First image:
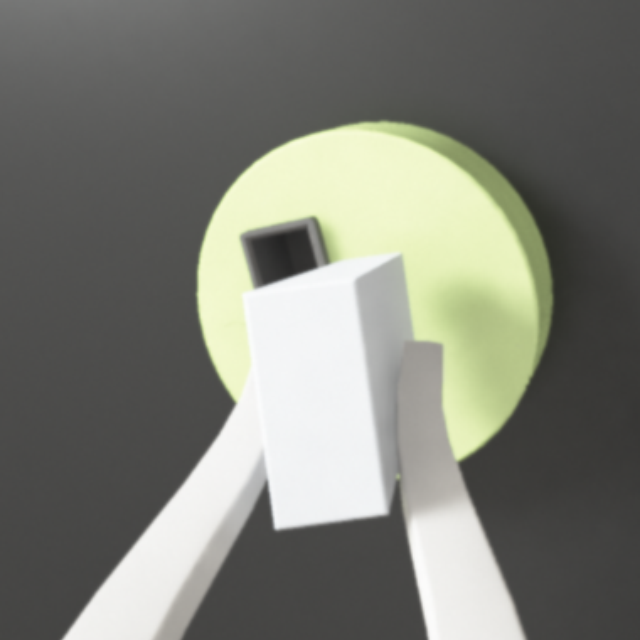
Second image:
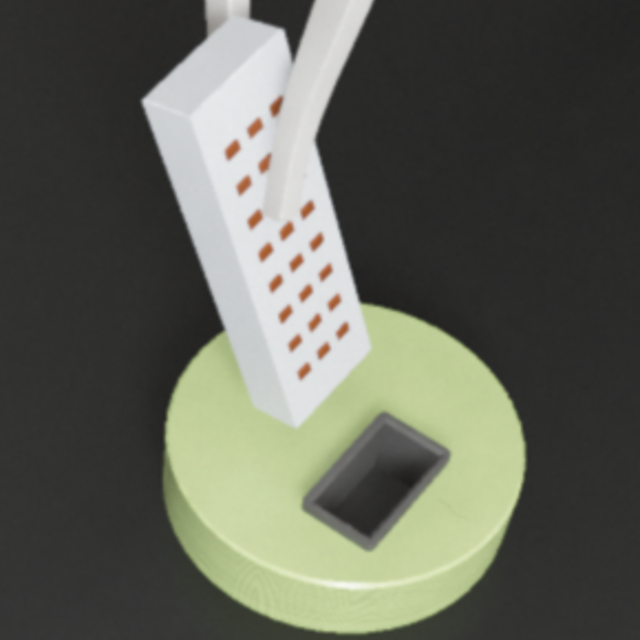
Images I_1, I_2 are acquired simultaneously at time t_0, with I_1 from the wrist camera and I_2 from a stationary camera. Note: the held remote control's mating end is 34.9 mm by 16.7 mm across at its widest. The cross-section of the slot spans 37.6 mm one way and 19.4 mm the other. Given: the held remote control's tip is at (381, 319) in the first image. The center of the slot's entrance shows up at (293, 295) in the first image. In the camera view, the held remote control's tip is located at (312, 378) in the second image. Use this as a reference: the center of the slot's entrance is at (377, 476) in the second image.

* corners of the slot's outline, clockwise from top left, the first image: (248, 240), (306, 228), (338, 350), (281, 359)
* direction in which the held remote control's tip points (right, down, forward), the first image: [0.02, 0.02, 1.00]
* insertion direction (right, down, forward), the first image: [0.27, -0.17, 0.95]
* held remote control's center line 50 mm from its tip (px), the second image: (275, 260)
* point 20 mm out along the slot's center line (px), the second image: (387, 435)
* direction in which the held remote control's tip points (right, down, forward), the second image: [0.32, 0.61, 0.72]
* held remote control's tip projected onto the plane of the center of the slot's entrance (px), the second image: (308, 405)
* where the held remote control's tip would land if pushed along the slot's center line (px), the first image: (396, 306)

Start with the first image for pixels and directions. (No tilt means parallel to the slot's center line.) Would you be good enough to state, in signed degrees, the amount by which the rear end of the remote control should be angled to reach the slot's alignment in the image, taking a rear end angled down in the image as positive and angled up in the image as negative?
+12°

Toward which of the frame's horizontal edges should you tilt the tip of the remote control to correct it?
Toward the top edge

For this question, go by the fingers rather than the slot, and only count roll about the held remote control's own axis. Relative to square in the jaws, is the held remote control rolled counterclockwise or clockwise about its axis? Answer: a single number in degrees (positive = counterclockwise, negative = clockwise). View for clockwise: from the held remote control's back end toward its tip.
9

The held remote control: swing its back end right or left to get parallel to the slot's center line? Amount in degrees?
left, 14 degrees

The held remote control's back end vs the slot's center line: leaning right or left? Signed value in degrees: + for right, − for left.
14

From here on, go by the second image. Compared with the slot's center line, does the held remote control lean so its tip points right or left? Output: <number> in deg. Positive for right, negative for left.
19

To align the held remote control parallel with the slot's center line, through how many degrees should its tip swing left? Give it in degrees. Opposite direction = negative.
19
